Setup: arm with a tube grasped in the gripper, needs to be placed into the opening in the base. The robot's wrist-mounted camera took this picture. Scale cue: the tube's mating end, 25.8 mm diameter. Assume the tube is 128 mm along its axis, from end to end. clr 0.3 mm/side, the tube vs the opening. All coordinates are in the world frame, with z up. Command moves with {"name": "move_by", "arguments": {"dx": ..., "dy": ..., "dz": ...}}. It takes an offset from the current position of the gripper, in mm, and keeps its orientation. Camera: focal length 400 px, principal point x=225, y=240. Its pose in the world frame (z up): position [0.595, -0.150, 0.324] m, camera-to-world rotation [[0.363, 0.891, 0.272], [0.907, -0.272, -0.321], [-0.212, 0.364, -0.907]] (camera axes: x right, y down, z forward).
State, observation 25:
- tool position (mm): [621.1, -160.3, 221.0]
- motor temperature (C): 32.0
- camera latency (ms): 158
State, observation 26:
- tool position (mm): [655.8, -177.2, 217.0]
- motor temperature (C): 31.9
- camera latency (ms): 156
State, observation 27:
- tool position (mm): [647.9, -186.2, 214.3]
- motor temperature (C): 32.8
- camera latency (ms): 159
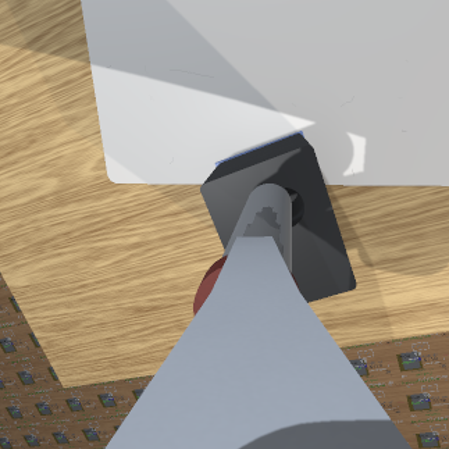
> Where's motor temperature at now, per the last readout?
32.8 C
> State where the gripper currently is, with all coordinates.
[647.9, -186.2, 214.3]
